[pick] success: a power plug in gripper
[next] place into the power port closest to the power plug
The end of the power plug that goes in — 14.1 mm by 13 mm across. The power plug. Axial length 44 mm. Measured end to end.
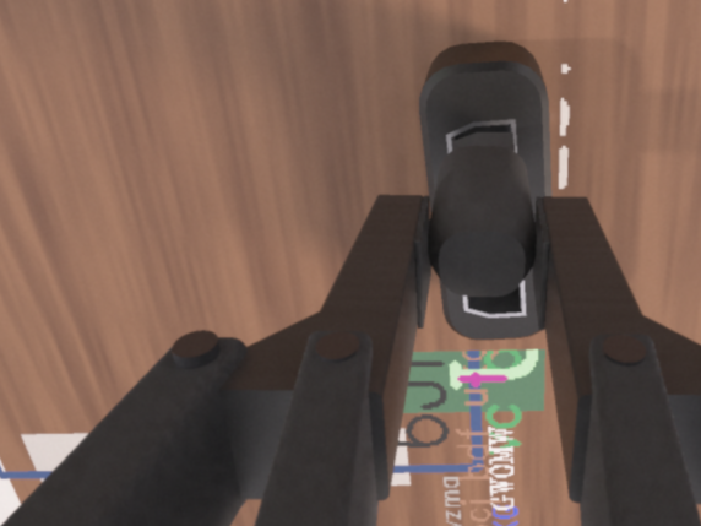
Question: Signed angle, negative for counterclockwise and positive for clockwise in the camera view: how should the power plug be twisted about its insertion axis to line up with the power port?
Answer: -5°
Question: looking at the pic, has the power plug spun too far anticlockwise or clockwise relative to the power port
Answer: clockwise
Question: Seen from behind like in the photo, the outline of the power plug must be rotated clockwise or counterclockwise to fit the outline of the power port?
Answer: counterclockwise
